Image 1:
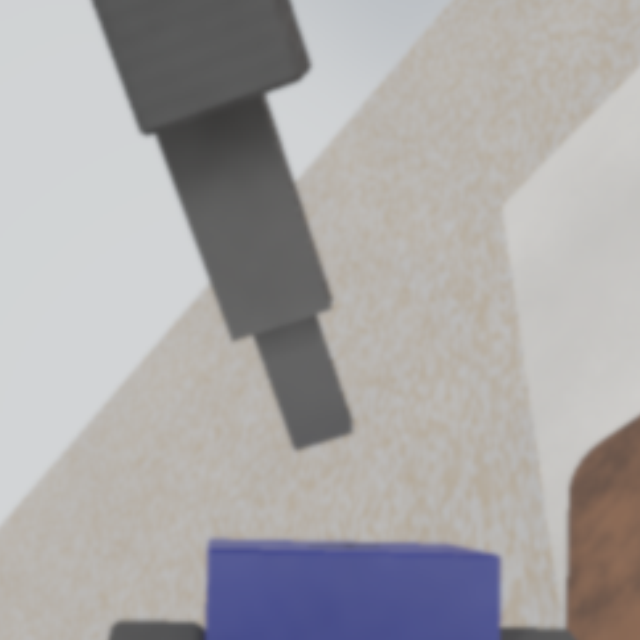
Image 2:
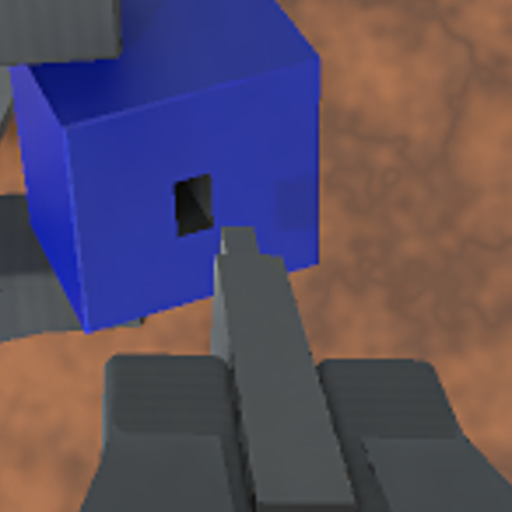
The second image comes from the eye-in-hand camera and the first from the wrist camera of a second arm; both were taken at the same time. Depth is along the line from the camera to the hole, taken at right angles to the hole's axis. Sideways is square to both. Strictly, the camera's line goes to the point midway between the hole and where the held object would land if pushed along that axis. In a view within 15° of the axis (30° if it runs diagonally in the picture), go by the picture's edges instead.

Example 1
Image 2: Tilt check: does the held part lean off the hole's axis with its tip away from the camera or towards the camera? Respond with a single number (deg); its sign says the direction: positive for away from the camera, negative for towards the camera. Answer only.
+26
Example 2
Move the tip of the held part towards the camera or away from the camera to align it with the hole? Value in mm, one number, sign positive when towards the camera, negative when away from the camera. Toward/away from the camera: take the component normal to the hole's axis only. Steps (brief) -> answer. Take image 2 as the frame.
Image 2: tip at (235,257), hole at (193,205)
Image 1: tip at (324,438), hole at (343,545)
Let g be the gap along the axis, d the offset away from image 2's camera, and s the offset to the right in image 2
s ≈ 0.7 mm
In image 2 it looks 5.6 mm out along the axis: 0.7 g + 0.72 d = 5.6
In image 1 it looks 9.9 mm out along the axis: 1.0 g + 0.02 d + 0.03 s = 9.9
Solving: g = 9.9 mm, d = -1.9 mm
So: -1.9
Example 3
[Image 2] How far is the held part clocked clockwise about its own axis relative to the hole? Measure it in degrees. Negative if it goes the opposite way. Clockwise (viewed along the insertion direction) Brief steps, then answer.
Across its tip, its midline runs from (218,256) to (251,257)
Matched to the hole, that would run from (219,259) to (251,254)
So it's rolled about 10° clockwise
So: +10
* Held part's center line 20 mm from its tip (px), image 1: (252,232)
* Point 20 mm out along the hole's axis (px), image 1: (347,329)
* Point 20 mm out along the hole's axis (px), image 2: (283,349)
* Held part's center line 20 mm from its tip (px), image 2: (254,351)
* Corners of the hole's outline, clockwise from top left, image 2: (173,182), (211,172), (213,227), (177,238)
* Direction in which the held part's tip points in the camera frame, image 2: [-0.05, -0.34, 0.94]
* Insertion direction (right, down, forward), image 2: [-0.36, -0.60, 0.71]
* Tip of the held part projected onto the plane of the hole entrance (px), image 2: (192,189)
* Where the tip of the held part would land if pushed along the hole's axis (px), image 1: (322,545)
